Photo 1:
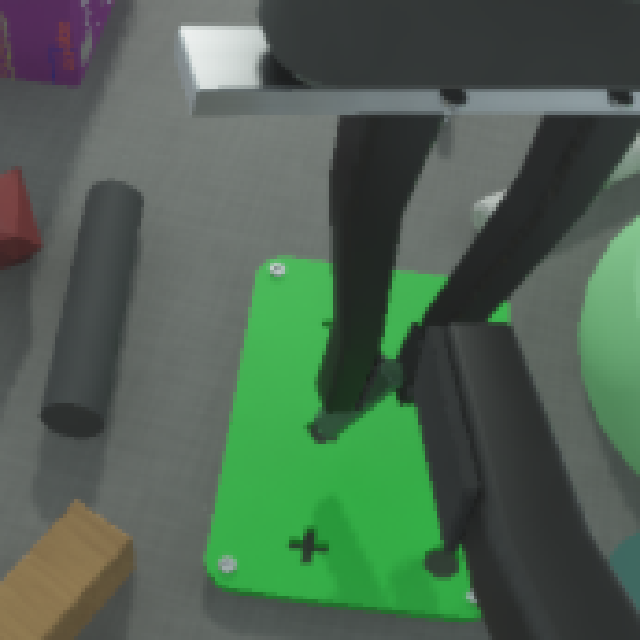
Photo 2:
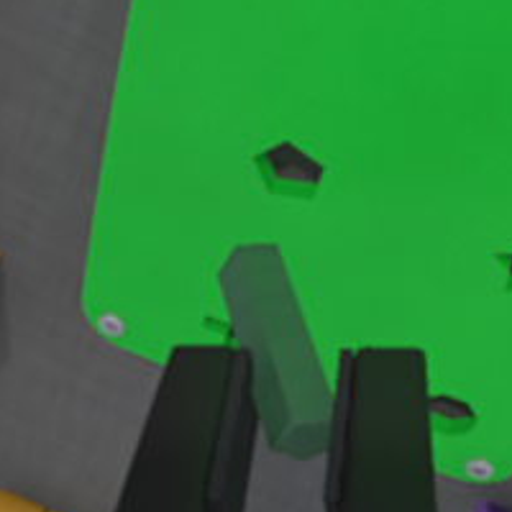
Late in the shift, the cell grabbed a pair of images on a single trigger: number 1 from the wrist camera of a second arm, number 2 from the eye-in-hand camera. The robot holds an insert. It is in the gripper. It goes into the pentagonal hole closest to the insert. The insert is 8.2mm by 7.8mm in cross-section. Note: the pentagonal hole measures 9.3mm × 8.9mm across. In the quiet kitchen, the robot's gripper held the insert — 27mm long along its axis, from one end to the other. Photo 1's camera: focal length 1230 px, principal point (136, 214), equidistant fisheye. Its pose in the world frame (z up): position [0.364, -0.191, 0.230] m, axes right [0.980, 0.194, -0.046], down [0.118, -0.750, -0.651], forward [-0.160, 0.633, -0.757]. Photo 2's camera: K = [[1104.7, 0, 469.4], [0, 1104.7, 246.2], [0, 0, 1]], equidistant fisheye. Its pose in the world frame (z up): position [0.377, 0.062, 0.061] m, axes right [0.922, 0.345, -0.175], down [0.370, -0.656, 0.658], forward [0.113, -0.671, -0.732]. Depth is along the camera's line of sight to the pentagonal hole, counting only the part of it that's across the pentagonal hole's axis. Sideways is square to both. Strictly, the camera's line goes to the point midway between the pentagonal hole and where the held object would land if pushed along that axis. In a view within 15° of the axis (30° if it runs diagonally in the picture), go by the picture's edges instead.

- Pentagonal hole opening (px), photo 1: (324, 429)
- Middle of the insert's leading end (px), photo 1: (325, 425)
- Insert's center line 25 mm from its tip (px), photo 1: (388, 373)
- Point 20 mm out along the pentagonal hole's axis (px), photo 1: (330, 386)
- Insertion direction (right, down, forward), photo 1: [0.05, 0.65, 0.76]
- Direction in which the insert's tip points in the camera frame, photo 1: [-0.48, 0.58, 0.65]
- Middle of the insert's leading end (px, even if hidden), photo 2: (250, 262)
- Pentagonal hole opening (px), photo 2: (289, 172)
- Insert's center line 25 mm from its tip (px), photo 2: (305, 426)
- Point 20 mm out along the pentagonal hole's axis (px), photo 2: (235, 283)
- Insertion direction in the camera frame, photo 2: [0.17, -0.66, 0.73]
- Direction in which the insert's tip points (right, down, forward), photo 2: [-0.36, -0.67, 0.65]
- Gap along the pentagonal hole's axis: 11 mm
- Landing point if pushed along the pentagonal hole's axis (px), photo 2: (278, 202)
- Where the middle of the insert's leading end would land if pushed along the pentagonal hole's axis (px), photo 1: (321, 447)

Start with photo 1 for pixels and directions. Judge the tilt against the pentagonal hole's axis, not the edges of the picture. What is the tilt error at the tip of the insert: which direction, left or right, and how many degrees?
Left, 30°

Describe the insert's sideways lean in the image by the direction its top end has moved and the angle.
Right, 30°

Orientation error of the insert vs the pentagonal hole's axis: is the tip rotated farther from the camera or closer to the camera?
Closer

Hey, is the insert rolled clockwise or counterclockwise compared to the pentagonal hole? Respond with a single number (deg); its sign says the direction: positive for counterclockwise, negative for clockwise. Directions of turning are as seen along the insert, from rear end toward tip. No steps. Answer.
21

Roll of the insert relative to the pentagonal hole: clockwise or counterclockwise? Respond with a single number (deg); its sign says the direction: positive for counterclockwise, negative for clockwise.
21

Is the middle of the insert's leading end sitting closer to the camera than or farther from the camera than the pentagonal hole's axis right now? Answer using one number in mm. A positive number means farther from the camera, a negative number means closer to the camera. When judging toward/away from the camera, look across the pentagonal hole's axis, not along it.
-6
